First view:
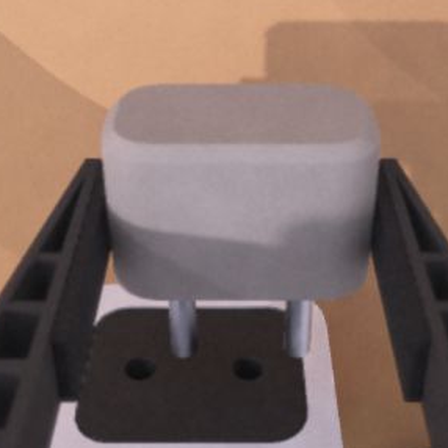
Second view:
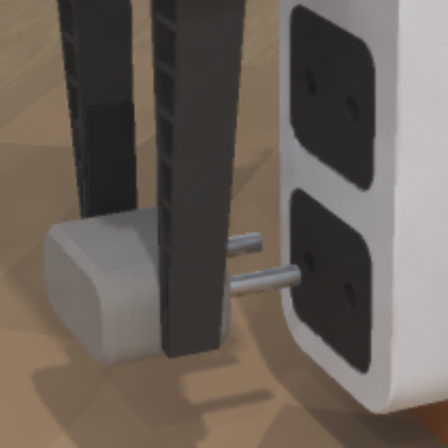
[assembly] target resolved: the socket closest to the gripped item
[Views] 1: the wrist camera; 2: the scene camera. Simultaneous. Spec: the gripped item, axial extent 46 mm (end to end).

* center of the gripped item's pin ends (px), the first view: [240, 349]
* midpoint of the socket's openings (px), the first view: [194, 367]
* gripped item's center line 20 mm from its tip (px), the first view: [240, 256]
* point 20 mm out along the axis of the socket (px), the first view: [191, 280]
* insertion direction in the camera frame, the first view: [0.00, 0.88, 0.47]
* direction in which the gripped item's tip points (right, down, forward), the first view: [0.00, 0.88, 0.47]
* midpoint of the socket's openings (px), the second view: [328, 279]
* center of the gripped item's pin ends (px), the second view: [279, 257]
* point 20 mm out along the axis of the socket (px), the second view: [240, 296]
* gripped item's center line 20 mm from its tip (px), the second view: [191, 274]
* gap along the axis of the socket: 7.5 mm
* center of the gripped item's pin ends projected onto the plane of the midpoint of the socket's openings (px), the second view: [311, 251]
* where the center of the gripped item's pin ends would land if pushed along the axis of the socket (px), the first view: [240, 381]
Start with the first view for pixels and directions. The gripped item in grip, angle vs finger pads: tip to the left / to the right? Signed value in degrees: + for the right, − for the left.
0
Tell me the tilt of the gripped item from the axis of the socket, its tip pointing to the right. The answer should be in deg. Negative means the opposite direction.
0
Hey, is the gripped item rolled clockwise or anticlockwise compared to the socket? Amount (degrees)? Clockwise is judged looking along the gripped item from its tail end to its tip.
0°
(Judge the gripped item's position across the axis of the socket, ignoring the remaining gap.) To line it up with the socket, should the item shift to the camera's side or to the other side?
the other side
